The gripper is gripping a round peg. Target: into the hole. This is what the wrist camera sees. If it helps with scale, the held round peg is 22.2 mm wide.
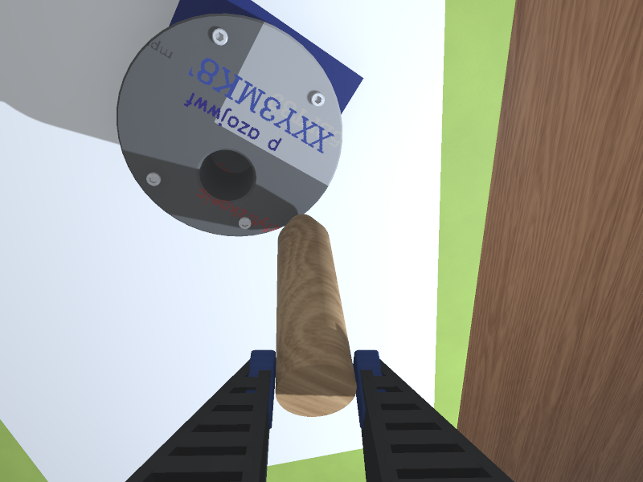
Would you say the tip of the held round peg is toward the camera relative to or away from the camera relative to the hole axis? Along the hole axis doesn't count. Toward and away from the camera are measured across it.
Away
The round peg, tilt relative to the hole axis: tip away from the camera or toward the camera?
Toward
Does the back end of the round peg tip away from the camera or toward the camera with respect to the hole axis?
Away
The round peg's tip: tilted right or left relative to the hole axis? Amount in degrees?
Right, 1.7°
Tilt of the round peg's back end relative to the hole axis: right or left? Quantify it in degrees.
Left, 1.7°
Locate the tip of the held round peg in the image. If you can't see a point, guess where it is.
[302, 225]
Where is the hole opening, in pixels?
[226, 176]
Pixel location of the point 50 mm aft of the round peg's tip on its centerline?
[308, 297]
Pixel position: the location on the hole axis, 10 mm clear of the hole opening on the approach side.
[224, 184]
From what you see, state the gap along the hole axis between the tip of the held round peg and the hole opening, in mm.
6.7 mm
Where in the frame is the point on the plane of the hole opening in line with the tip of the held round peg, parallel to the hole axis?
[301, 219]
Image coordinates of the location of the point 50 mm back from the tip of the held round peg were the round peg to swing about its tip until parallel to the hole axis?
[313, 288]
